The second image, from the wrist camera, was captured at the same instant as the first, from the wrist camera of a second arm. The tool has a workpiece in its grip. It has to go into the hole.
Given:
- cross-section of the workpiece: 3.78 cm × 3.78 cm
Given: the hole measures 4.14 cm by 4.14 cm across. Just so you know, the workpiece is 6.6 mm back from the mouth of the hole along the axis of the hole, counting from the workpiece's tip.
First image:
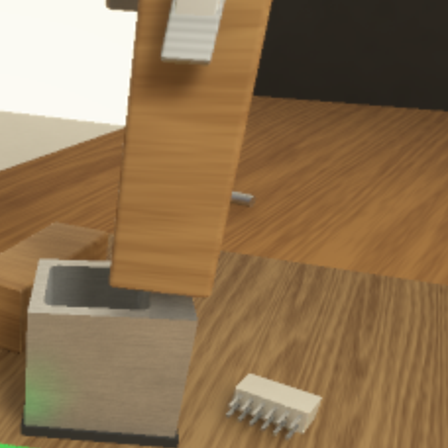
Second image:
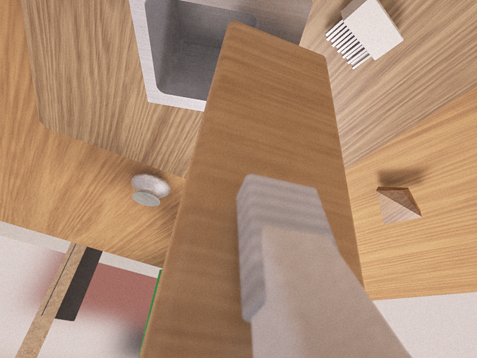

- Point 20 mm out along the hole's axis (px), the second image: (191, 89)
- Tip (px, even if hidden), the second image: (261, 81)
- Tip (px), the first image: (163, 274)
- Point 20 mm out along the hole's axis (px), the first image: (101, 239)
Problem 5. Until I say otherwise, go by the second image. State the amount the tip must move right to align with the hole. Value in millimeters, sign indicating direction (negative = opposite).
-25.6
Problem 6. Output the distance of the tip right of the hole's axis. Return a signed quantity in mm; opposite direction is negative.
25.6
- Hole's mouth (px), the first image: (96, 286)
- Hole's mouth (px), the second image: (201, 59)
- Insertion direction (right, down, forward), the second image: [0.10, -0.81, 0.57]
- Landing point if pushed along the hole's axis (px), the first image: (160, 289)
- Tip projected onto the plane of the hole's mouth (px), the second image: (261, 72)
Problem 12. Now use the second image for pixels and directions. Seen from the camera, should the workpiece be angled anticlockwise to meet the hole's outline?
Yes
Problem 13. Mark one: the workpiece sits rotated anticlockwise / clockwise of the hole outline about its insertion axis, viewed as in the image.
clockwise
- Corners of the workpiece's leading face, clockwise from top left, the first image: (124, 253), (213, 262), (207, 298), (109, 287)
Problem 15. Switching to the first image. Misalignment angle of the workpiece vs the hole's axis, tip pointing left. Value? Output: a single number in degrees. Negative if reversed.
0
